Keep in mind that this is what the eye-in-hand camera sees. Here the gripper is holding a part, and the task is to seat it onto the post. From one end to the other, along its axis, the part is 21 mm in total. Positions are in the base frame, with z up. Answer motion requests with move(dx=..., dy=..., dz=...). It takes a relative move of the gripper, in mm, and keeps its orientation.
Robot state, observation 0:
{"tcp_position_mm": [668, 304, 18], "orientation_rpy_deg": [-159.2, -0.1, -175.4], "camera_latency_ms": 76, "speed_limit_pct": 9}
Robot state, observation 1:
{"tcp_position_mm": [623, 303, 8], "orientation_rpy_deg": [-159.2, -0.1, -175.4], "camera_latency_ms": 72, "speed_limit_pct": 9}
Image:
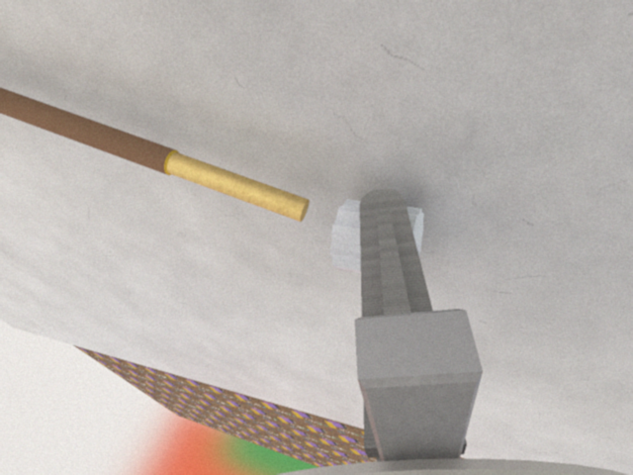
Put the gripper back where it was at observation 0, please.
move(dx=45, dy=1, dz=10)

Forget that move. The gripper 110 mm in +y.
move(dx=0, dy=110, dz=0)
